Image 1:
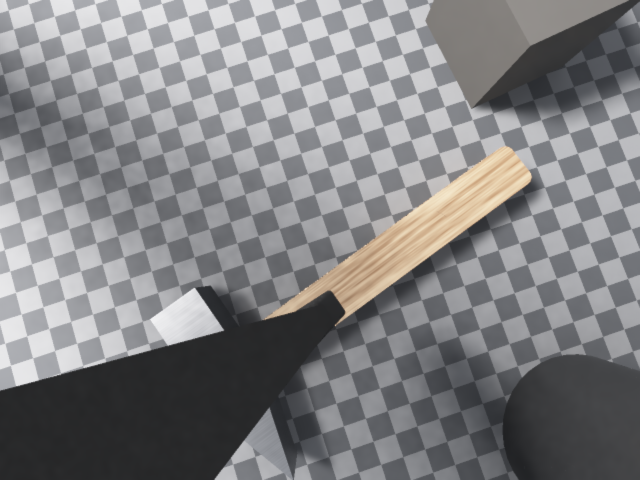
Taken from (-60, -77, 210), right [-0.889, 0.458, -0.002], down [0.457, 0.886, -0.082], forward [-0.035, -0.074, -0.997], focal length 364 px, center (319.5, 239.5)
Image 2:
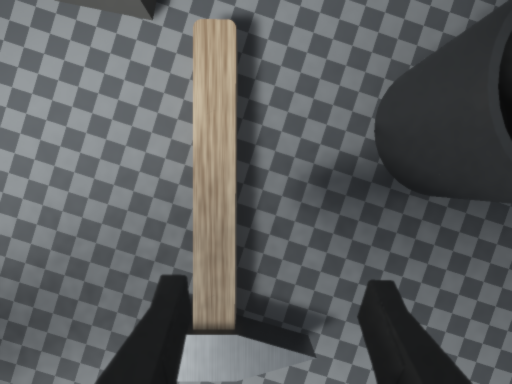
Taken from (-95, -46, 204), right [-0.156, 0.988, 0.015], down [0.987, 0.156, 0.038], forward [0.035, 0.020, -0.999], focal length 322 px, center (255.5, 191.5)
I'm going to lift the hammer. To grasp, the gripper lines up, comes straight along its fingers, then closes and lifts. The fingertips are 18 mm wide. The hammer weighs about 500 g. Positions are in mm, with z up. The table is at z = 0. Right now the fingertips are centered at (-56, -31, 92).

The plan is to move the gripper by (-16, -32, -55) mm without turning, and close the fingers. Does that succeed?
No.
